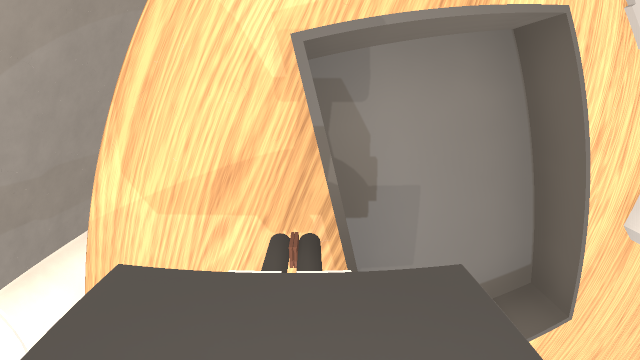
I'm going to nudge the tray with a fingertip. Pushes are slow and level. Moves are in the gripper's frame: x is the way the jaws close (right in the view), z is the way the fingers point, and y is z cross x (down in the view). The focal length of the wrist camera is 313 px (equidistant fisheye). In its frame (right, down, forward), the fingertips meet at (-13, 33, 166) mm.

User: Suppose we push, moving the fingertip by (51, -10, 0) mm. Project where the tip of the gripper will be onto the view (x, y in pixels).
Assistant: (389, 222)

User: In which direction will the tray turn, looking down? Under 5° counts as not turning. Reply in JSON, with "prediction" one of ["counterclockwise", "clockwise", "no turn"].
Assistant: {"prediction": "no turn"}
